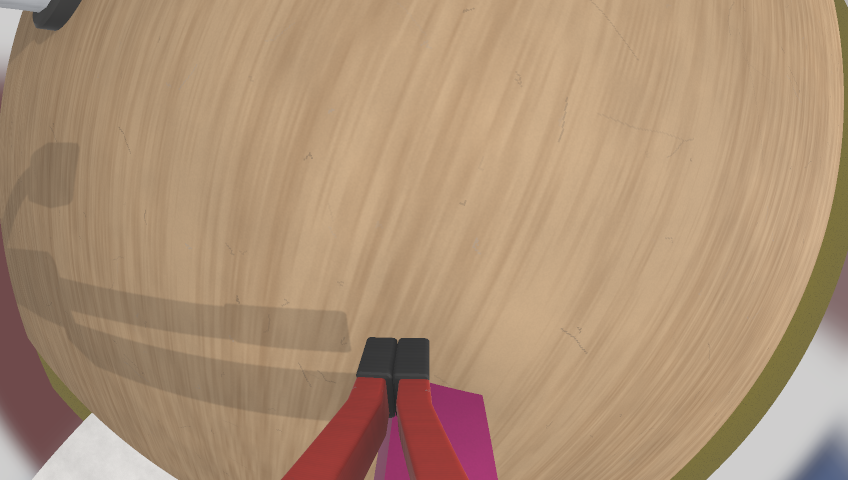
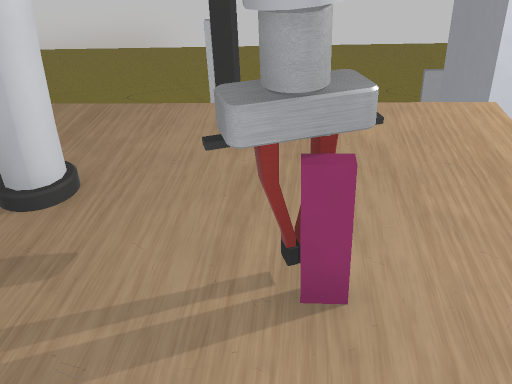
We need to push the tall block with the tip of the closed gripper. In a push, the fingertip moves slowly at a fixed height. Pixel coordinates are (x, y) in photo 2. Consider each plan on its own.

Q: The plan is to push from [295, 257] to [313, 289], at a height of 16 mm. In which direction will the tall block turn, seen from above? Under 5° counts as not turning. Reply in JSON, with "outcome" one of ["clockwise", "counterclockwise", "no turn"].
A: {"outcome": "counterclockwise"}

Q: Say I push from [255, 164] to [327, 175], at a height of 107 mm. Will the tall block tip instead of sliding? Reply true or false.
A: true

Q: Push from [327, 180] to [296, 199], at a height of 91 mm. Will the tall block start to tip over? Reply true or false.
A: true
